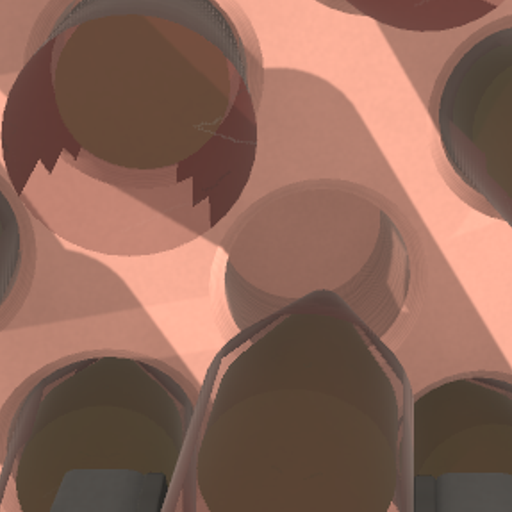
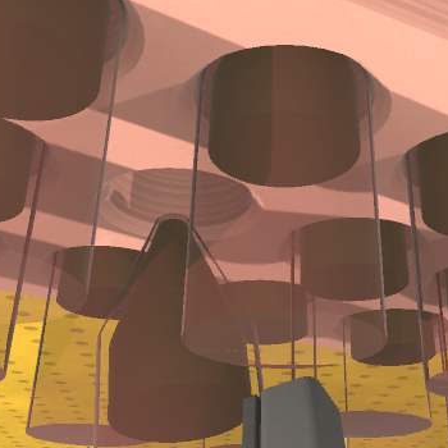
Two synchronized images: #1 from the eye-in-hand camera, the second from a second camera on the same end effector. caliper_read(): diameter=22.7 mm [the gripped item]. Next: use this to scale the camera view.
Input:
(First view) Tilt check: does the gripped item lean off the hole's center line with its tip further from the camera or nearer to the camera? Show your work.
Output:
Tip at [323, 309]
30 mm back along its center line: [297, 466]
If it were straight, that would be at [359, 431]
The difference has a component of 17.9 px further from the camera
At about 9.24 px/mm, that's 17.9 / 9.24 = 1.9 mm
Its tail end leans asin(1.9 / 30) = 4° that way, so its tip points nearer to the camera
Answer: Nearer

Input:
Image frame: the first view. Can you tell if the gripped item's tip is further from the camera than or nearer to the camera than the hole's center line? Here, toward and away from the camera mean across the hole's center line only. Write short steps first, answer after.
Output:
The first view: tip at [323, 309], hole at [320, 284]
The second view: tip at [172, 223], hole at [179, 208]
Let g be the gap along the axis, d the offset away from the first view's camera, and s the offset to the right in the first view
s ≈ -0.6 mm
In the first view it looks 3.1 mm out along the axis: 0.38 g + 0.92 d + 0.01 s = 3.1
In the second view it looks 2.5 mm out along the axis: 0.9 g - 0.29 d + 0.31 s = 2.5
Solving: g = 3.6 mm, d = 1.9 mm
Answer: Further

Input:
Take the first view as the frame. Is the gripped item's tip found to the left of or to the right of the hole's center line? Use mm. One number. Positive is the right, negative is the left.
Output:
-0.6
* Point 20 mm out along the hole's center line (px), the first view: [341, 352]
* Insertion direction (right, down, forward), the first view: [-0.19, -0.19, 0.96]
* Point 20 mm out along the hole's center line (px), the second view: [170, 328]
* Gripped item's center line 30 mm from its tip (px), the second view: [180, 405]
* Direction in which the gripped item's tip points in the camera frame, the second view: [-0.11, -0.74, 0.66]
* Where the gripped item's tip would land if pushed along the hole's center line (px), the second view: [174, 203]
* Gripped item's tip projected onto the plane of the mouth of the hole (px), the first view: [319, 298]

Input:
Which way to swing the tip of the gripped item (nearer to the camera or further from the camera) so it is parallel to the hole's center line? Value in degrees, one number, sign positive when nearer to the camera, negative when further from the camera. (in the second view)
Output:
12

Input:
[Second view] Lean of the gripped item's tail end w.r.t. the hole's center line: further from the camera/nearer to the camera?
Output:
Nearer
